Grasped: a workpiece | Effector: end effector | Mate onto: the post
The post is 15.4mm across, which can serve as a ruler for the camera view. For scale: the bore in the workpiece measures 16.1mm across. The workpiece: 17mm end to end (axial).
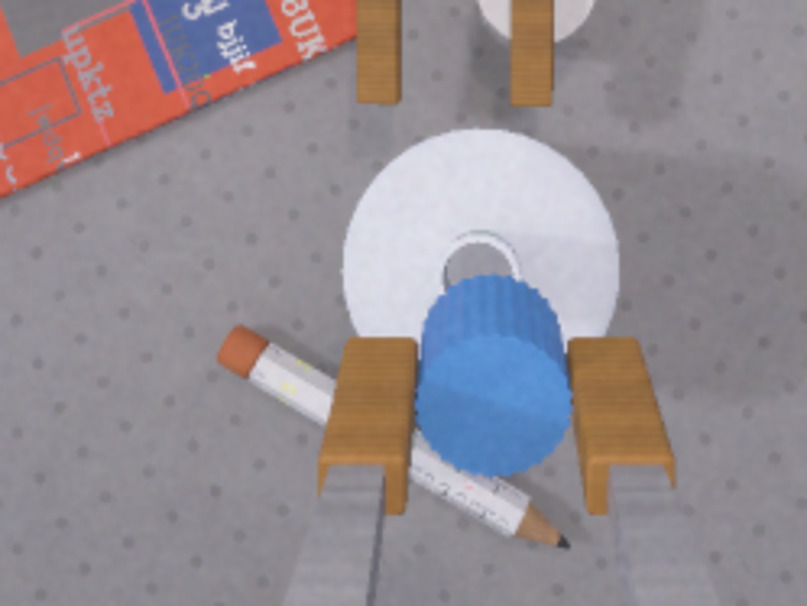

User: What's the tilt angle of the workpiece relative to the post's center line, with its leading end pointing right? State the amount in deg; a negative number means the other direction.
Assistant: -2
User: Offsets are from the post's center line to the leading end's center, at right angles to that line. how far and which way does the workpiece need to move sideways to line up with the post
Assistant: 2.9 mm left
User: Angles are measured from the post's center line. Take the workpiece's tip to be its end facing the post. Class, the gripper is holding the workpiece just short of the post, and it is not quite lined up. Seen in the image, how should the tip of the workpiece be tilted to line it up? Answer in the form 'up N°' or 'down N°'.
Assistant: down 20°
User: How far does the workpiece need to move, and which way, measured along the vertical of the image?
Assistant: 4.5 mm toward the top
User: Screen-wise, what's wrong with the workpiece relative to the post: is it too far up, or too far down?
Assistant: It's too far down on the screen.
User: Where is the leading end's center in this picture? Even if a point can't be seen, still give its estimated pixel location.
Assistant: (491, 339)
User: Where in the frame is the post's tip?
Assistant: (477, 278)
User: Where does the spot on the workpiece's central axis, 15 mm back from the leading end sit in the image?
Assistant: (493, 396)
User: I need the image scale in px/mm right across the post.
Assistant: 5.6
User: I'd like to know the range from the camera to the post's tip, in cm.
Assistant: 20.0 cm
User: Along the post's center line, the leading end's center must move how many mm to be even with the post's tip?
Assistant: Hard to tell from nearly end-on: probably 27 to 48 mm. A side view would settle it.
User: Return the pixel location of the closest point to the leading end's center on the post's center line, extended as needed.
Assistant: (470, 305)
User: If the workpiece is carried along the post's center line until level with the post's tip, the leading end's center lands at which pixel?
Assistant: (494, 304)
